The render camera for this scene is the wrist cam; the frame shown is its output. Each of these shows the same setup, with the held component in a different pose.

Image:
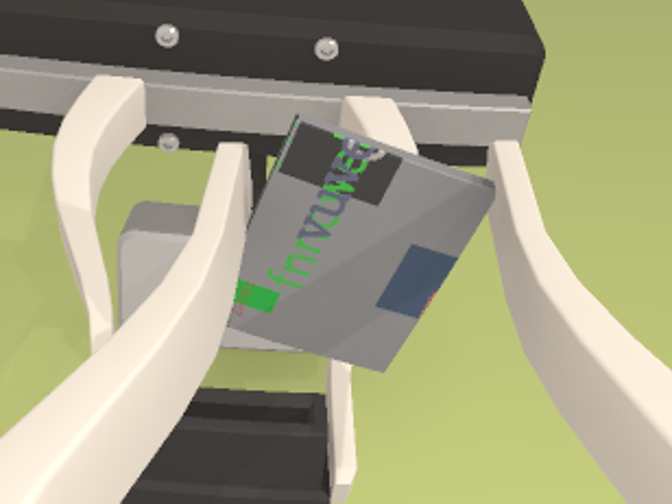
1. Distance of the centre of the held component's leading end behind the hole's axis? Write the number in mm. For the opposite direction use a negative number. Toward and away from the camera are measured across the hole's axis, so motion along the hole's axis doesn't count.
+5.3
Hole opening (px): [214, 407]

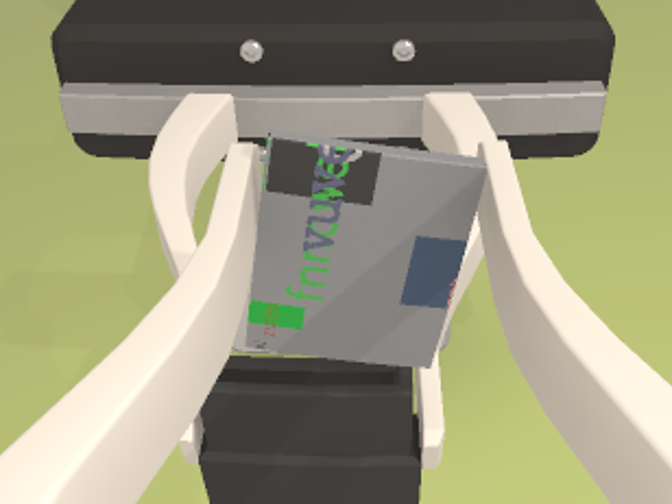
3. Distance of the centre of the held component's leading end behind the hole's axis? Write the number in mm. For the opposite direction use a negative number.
-2.7
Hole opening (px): [304, 374]

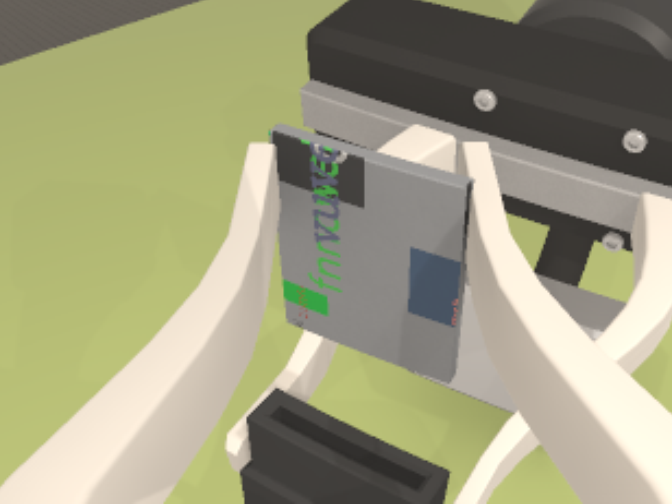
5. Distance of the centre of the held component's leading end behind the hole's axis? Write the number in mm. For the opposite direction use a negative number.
+4.7
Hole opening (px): [345, 444]
